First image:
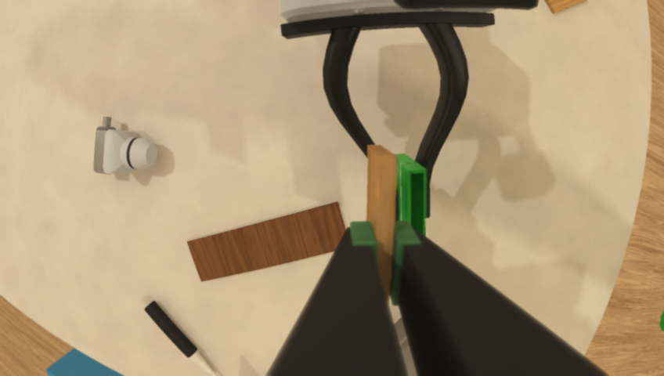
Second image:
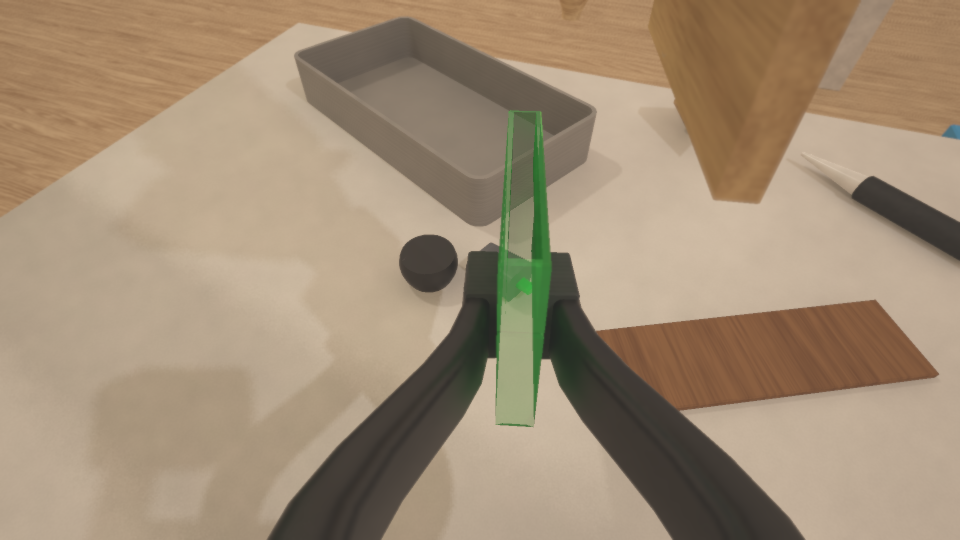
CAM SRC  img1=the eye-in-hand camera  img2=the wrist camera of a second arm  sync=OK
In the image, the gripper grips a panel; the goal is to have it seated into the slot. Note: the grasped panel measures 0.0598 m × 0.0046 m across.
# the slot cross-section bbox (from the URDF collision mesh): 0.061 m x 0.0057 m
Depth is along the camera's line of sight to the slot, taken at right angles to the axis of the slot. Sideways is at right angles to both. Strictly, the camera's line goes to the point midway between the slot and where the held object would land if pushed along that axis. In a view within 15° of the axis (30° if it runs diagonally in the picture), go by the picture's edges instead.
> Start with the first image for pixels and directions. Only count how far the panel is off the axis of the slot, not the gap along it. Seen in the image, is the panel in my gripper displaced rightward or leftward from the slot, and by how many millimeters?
Leftward, 15 mm
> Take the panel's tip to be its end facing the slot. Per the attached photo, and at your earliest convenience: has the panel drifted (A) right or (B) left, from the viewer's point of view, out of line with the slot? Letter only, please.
B
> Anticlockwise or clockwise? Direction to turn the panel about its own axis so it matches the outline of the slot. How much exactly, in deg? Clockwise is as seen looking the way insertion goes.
anticlockwise, 4.1°
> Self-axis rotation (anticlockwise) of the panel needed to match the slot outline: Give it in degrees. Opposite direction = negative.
4.1
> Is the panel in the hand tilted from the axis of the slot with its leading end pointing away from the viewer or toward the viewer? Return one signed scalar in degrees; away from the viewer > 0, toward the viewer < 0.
3.2
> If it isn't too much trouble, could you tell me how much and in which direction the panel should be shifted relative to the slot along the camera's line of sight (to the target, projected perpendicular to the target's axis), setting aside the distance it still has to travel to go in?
24 mm away from the camera
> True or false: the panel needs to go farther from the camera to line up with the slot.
True
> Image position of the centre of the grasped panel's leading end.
(372, 226)
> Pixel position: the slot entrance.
(417, 238)
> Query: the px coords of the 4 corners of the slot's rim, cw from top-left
(410, 173), (423, 172), (420, 293), (409, 294)
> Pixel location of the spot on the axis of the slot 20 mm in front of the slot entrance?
(428, 257)
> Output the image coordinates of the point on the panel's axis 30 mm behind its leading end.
(380, 260)
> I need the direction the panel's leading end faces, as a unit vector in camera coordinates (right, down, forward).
[0.03, -0.20, 0.98]
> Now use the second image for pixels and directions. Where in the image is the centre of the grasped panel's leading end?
(685, 89)
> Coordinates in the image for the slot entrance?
(524, 168)
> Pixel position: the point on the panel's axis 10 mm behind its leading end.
(708, 15)
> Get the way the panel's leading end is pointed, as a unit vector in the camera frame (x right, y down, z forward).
[-0.01, 0.73, 0.68]
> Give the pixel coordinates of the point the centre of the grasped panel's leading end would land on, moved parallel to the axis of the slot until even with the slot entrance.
(652, 215)
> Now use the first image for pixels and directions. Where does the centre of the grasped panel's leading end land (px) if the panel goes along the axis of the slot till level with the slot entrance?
(366, 207)
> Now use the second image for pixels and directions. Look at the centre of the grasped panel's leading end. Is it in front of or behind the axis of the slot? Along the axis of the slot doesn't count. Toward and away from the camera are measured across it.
in front
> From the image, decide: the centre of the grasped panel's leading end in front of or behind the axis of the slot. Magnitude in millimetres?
in front, 13 mm
